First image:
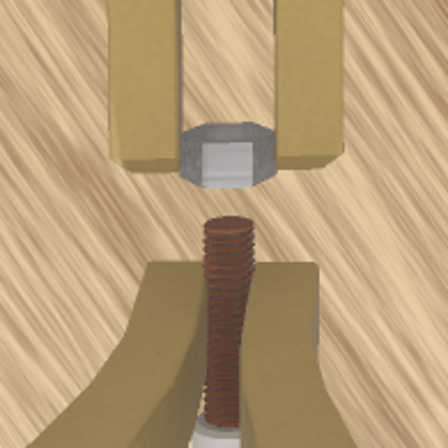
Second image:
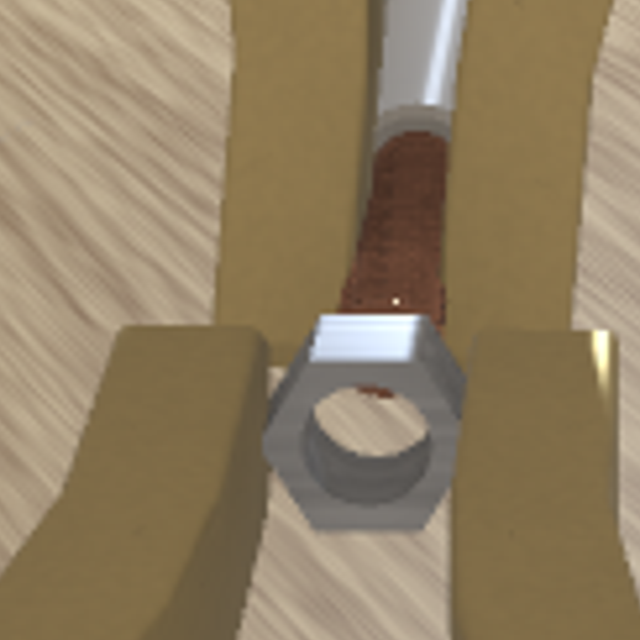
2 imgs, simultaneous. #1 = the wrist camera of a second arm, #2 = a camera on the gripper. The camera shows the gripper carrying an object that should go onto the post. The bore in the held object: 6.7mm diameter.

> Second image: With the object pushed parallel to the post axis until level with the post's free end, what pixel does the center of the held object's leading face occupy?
(384, 350)

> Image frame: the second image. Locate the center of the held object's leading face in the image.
(375, 397)

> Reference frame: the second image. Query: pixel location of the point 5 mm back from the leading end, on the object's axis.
(366, 444)

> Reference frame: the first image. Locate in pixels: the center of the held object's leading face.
(228, 177)

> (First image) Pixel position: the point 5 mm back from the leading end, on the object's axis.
(228, 133)

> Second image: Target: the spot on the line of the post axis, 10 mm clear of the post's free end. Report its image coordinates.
(367, 442)

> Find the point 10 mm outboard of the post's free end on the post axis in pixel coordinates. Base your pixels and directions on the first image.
(228, 135)

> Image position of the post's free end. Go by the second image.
(384, 350)

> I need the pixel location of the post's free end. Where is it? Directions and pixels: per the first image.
(228, 223)

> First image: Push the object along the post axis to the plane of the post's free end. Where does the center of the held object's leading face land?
(228, 223)

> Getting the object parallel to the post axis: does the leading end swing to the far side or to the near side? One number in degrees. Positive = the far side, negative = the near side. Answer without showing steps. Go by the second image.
0
